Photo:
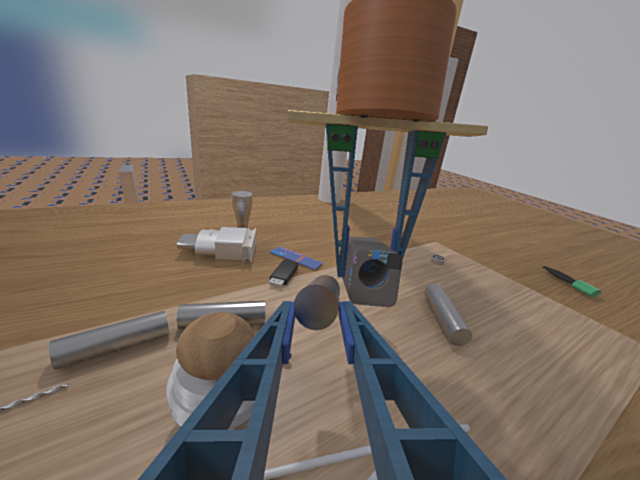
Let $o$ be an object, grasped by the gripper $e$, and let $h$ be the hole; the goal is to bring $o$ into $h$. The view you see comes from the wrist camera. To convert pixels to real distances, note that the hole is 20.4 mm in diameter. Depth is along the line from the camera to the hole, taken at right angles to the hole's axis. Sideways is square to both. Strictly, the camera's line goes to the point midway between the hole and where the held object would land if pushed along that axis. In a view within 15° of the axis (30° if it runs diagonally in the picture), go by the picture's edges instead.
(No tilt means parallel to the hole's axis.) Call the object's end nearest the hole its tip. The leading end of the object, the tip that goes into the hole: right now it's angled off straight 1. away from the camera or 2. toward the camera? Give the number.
1

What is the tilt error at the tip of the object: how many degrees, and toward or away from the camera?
13° away from the camera

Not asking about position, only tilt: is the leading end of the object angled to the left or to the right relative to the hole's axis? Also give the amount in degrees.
Right, 1 degree

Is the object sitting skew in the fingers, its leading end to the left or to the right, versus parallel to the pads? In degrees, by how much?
Right, 6 degrees

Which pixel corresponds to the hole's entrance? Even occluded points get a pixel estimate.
[374, 274]

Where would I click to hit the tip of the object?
[325, 289]

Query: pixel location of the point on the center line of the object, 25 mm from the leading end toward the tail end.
[322, 294]

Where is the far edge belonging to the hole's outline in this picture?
[379, 287]

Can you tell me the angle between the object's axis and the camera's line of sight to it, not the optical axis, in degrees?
7 degrees

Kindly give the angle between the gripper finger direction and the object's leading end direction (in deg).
13 degrees

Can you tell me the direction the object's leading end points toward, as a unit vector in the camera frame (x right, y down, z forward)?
[0.08, 0.06, 1.00]

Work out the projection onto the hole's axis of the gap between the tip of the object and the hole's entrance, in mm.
2 mm

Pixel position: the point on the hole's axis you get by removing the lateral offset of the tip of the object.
[374, 275]

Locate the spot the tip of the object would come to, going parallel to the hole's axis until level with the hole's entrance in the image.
[325, 288]
